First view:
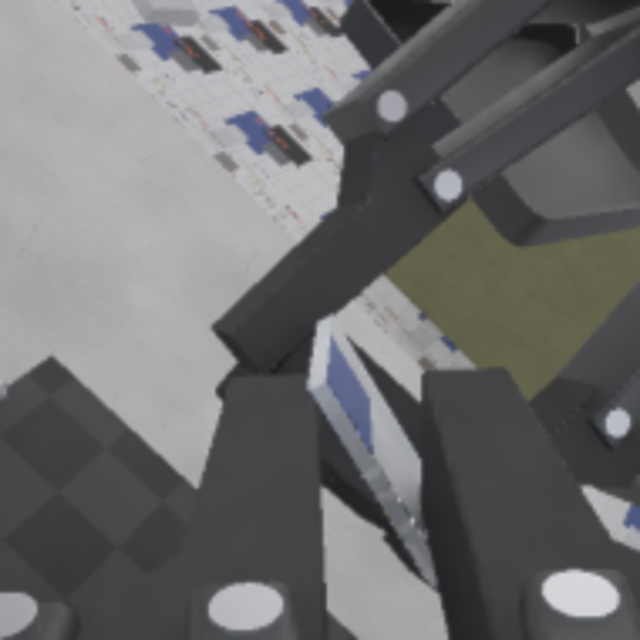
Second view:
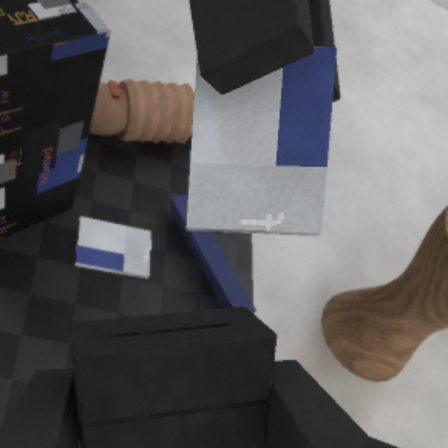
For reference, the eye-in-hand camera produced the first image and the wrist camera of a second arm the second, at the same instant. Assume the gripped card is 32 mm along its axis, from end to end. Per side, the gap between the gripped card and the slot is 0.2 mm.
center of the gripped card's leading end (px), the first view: (373, 398)
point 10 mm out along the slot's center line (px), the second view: (169, 277)
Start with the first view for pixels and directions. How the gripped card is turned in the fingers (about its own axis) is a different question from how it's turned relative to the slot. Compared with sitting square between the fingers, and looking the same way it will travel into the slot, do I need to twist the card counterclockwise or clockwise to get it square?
clockwise
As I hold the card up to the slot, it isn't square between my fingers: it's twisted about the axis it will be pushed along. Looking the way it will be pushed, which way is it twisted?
Counterclockwise
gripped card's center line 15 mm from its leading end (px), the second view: (258, 147)
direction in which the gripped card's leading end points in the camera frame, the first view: [0.03, -0.21, 0.98]
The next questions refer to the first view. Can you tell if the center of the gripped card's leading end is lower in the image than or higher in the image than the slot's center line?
higher
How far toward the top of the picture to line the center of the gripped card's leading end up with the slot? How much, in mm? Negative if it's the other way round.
-6.3
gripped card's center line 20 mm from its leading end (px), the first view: (377, 447)
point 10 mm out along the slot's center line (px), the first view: (428, 466)
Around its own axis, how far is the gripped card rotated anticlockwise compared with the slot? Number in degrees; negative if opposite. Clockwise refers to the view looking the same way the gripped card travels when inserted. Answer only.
-17
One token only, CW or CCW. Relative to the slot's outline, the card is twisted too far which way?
CW
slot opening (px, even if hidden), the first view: (400, 455)
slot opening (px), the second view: (169, 328)
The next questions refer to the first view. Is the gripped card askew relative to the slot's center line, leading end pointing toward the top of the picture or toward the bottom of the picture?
up
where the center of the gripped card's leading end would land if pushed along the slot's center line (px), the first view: (328, 386)
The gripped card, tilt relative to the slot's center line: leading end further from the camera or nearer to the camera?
further
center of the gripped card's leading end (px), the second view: (252, 232)
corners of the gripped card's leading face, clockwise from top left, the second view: (186, 228), (321, 233), (318, 236), (186, 230)
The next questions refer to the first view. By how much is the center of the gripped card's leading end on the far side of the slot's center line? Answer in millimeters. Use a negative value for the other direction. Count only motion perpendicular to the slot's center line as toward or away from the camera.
-14.1
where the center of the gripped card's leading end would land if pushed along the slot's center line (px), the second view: (245, 321)
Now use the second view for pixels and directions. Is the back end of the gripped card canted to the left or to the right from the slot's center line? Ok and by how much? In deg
2 degrees right
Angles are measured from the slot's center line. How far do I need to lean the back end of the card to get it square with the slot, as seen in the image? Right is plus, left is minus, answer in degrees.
-2°
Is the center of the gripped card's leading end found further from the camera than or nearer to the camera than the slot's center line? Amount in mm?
4.4 mm further
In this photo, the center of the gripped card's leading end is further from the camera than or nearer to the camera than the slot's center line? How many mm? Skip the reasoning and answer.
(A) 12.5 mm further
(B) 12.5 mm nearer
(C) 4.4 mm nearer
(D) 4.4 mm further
D
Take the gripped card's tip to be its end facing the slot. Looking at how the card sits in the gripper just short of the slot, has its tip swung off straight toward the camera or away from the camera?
Its tip has swung 22° toward the camera.
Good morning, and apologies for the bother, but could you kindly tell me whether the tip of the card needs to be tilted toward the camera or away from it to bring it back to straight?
Away
